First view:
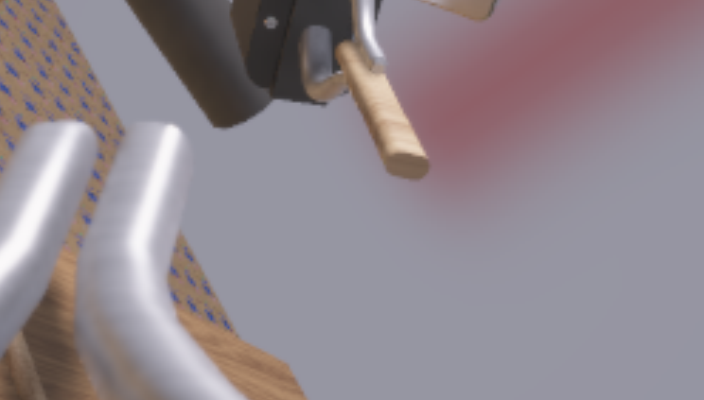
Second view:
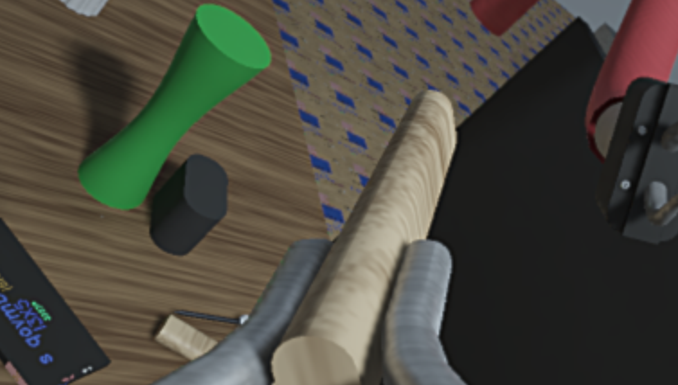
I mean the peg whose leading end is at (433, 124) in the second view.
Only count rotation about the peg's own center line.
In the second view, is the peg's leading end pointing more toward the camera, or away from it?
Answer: away

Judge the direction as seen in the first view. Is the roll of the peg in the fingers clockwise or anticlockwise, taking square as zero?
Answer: clockwise

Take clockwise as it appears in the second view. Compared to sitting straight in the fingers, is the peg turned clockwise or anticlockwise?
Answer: anticlockwise
